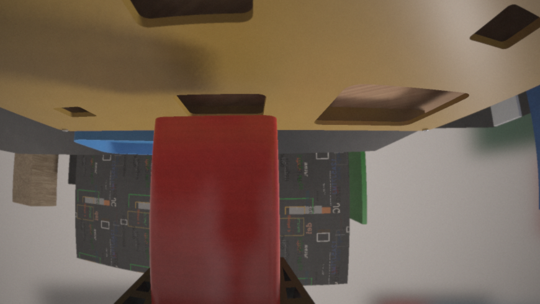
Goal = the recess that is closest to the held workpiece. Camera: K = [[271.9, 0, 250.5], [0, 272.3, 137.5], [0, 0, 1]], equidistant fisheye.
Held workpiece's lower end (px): (220, 133)
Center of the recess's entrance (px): (222, 108)
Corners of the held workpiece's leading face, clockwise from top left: (151, 116), (278, 115), (269, 145), (181, 145)
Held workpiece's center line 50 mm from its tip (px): (220, 297)
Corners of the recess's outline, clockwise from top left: (170, 95), (266, 93), (262, 118), (190, 118)
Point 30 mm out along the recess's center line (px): (221, 184)
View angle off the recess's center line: 73 degrees
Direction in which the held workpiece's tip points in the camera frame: [-0.01, -0.97, 0.26]
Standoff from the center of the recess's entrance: 15 mm
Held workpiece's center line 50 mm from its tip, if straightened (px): (220, 293)
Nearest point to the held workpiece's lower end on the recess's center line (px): (221, 144)
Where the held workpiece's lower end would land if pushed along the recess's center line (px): (221, 88)
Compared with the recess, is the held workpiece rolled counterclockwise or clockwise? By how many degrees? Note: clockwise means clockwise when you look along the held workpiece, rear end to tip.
0 degrees
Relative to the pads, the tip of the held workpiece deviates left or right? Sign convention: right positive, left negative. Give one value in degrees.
0
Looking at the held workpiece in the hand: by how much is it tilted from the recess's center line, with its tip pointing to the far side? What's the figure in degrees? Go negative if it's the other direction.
+4
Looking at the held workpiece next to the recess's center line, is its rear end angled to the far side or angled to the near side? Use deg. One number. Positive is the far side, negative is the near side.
-4
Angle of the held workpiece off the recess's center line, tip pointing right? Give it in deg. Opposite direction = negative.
0
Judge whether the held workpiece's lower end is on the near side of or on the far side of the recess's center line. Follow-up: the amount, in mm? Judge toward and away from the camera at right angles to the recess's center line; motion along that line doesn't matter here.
Near side, 22 mm
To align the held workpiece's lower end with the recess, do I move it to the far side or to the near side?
Far side
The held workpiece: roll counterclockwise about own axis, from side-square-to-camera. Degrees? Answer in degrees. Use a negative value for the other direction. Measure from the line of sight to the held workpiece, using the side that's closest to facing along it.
+7
